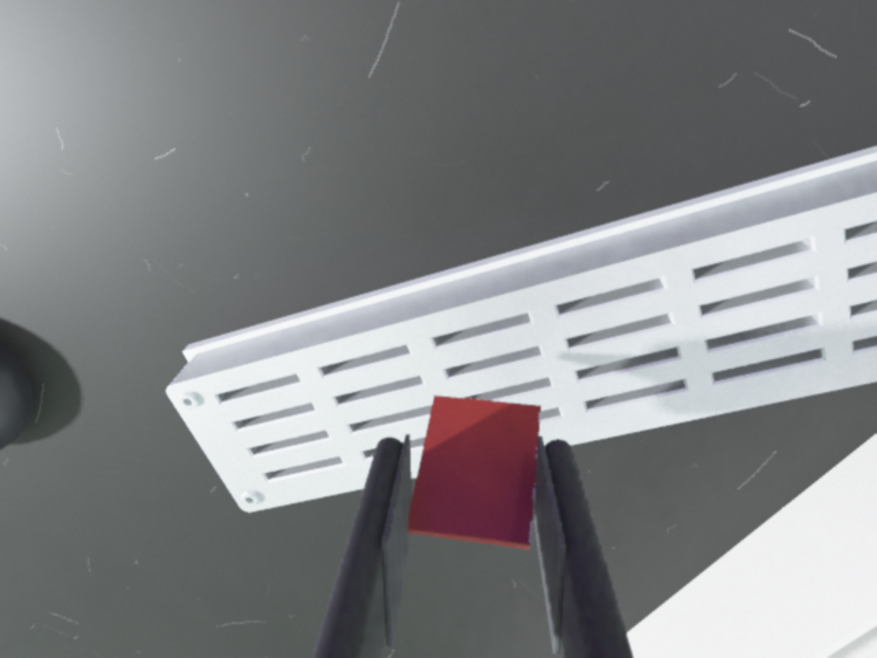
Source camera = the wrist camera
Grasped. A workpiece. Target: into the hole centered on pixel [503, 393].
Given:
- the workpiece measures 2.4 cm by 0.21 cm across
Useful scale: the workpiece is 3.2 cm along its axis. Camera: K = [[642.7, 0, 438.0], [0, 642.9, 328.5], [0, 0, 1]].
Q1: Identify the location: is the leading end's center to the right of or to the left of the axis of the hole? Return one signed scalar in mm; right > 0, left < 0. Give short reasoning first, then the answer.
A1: Leading end at [487, 402], hole at [503, 393]
Gap along the axis ≈ 19.8 mm
Pushed straight in, it lands at [489, 356]
Its miss has a component of 15.4 px left
Scale that way ≈ 3.95 px/mm
Offset = 15.4 / 3.95 = 3.9 mm
Answer: -3.9
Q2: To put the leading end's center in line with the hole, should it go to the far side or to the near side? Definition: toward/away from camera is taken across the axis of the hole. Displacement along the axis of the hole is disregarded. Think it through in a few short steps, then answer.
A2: Leading end at [487, 402], hole at [503, 393]
Gap along the axis ≈ 19.8 mm
Pushed straight in, it lands at [489, 356]
Its miss has a component of 36.8 px to the near side
Scale that way ≈ 3.31 px/mm
Offset = 36.8 / 3.31 = 11.1 mm
Answer: far side
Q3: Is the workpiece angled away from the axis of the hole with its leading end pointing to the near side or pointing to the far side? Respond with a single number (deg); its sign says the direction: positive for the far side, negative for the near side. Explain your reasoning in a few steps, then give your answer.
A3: If it were straight, the workpiece would be seen about 35° from end-on
It's seen about 55° from end-on
Its tail end leans 55 - 35 = 20° to the far side, so its leading end points to the near side
Answer: -20
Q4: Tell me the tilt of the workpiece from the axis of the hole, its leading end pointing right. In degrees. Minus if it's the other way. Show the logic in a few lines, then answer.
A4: Leading end at [487, 402]
30 mm back along its center line: [468, 529]
If it were straight, that would be at [482, 497]
The difference has a component of 13.2 px left
At about 5.33 px/mm, that's 13.2 / 5.33 = 2.5 mm
Its tail end leans asin(2.5 / 30) = 5° that way, so its leading end points right
Answer: 5
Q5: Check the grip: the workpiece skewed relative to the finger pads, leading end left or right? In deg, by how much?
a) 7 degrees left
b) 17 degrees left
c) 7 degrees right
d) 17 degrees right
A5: c
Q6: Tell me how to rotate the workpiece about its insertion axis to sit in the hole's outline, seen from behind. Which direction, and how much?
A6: Counterclockwise, 18 degrees
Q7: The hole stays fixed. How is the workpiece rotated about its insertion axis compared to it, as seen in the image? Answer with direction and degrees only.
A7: clockwise 18 degrees
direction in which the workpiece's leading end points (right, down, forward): [0.17, -0.74, 0.65]
